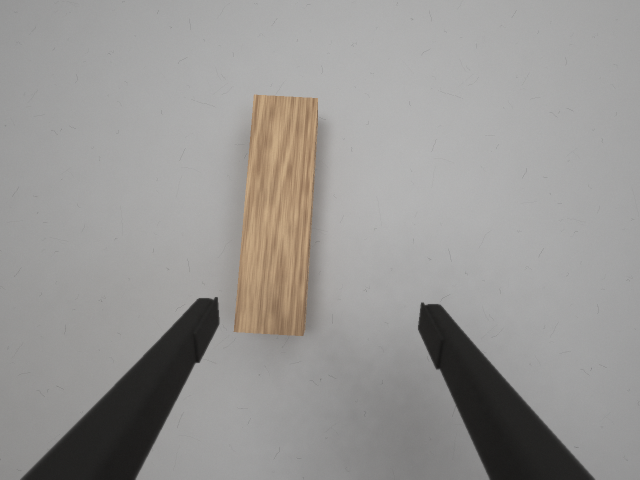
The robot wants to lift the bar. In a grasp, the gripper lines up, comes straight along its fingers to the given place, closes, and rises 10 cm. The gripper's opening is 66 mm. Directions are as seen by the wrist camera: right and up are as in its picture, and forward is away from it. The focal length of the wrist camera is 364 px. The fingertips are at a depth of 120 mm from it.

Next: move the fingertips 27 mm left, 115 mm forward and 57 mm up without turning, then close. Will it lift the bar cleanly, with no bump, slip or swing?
Yes

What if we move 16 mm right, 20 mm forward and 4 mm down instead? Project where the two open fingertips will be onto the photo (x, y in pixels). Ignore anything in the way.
[276, 311] and [447, 316]

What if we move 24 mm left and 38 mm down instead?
[145, 425] and [345, 431]

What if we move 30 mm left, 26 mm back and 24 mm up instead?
[75, 238] and [330, 244]

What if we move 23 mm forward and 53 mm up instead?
[235, 165] and [403, 169]
